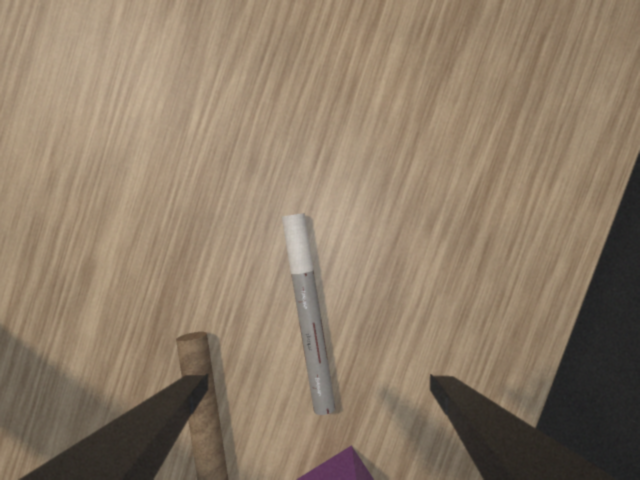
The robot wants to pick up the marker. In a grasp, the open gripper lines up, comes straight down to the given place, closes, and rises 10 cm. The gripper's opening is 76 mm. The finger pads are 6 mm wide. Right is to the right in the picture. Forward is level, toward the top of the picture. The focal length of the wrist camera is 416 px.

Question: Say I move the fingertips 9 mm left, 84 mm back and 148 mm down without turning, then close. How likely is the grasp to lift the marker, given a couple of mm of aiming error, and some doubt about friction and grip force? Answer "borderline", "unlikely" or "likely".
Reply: borderline
